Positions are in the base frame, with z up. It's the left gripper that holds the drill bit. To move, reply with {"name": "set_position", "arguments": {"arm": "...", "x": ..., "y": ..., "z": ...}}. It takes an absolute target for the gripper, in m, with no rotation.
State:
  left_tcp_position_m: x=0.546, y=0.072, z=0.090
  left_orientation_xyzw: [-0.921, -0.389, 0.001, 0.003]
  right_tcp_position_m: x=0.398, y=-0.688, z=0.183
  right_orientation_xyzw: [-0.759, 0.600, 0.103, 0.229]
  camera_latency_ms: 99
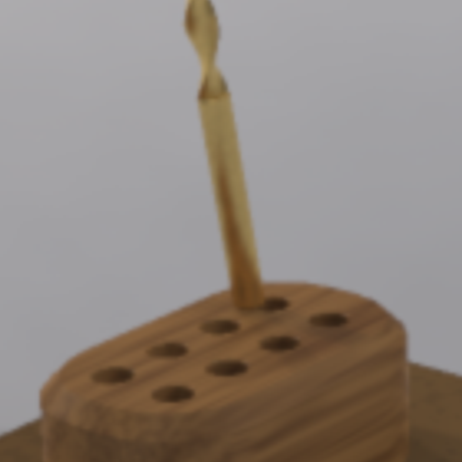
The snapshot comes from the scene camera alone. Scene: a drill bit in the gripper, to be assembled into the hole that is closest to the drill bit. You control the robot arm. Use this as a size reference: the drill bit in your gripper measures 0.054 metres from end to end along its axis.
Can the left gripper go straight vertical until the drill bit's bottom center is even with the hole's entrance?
{"name": "set_position", "arguments": {"arm": "left", "x": 0.546, "y": 0.072, "z": 0.090}}
